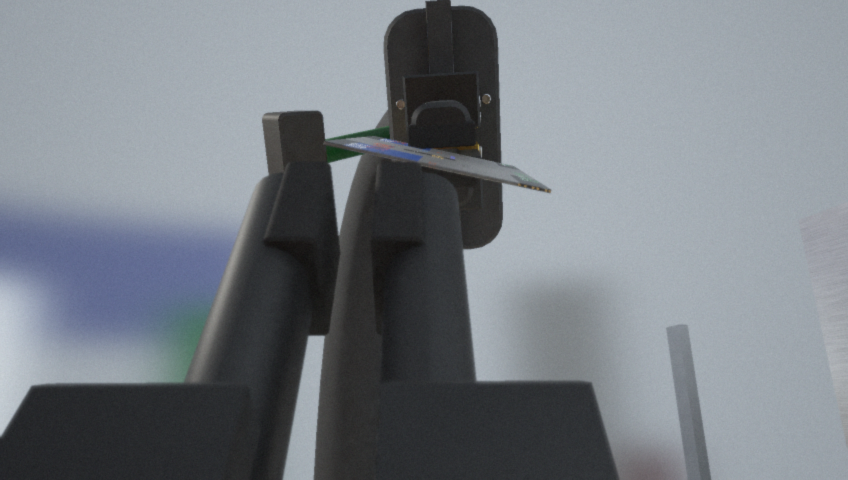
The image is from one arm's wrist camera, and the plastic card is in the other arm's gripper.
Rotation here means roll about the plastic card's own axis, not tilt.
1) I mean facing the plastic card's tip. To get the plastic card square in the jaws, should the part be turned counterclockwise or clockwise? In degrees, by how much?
counterclockwise, 15 degrees
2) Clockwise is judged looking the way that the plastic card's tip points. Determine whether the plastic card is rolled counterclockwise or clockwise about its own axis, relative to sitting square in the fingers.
counterclockwise
